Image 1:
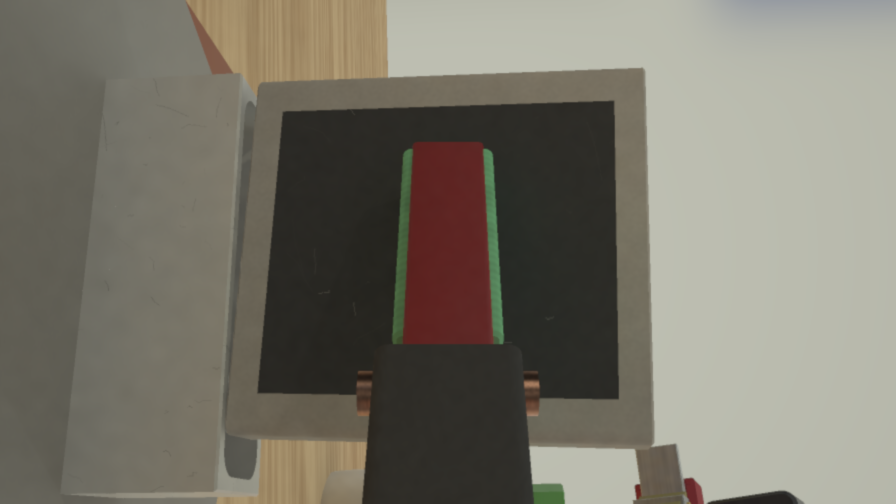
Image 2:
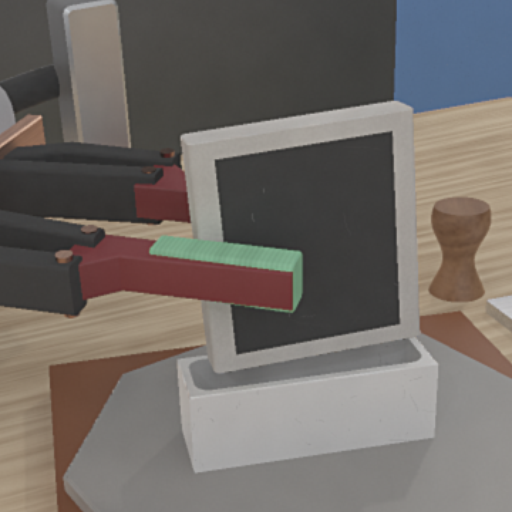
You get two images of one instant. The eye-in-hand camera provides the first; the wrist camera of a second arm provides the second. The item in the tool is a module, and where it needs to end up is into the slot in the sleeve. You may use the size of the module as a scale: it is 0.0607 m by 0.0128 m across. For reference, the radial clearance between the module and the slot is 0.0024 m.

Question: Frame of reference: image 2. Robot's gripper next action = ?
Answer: Swing the module's rear end 4° right and 3° towards the camera, pivoting on its leading end. Shift the module 2.6 mm left and 5.2 mm towards the camera. Then slide it straight in.
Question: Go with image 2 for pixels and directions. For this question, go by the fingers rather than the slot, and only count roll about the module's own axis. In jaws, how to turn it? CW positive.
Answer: +32°
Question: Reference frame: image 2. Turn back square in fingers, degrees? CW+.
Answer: +32°
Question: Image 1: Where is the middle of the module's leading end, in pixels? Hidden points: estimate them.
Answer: x=255, y=256
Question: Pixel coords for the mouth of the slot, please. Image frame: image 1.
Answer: x=250, y=285
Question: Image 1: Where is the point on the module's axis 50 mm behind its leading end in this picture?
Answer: x=548, y=254
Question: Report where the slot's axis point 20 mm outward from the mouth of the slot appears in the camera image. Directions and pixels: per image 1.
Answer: x=364, y=281
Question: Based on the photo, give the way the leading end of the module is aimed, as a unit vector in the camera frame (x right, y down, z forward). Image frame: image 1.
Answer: [-0.99, 0.01, 0.15]
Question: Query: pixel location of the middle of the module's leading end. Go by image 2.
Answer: x=313, y=346
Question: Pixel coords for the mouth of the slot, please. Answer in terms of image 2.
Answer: x=304, y=360
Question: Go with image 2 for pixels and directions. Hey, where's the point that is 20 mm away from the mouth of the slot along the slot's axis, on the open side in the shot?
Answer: x=303, y=297
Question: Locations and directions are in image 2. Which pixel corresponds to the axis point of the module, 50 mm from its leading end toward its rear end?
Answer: x=300, y=179
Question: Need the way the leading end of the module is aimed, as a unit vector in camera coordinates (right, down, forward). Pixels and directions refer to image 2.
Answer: [0.12, 0.92, 0.38]
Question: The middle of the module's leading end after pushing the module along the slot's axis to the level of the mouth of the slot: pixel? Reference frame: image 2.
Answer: x=313, y=352
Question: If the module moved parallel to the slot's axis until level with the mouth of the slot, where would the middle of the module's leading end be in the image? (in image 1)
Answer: x=244, y=257
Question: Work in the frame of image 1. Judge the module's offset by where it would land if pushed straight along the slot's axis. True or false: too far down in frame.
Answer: False
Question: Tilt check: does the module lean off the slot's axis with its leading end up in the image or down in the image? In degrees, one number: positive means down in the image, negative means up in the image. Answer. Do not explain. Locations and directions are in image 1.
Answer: -2
